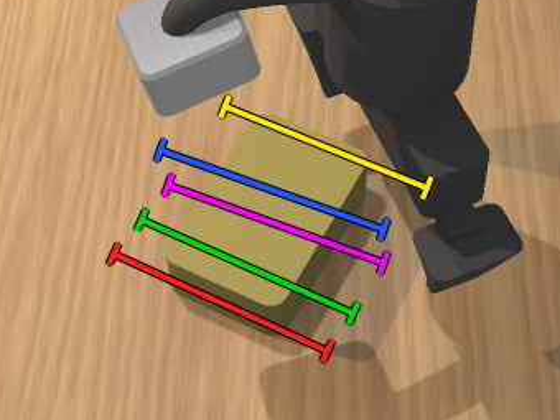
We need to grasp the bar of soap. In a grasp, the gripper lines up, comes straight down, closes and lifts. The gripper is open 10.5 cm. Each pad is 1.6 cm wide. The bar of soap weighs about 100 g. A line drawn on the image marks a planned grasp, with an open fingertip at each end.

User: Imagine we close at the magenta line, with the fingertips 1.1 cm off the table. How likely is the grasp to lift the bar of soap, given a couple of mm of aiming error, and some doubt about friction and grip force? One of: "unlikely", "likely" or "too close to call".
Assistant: likely
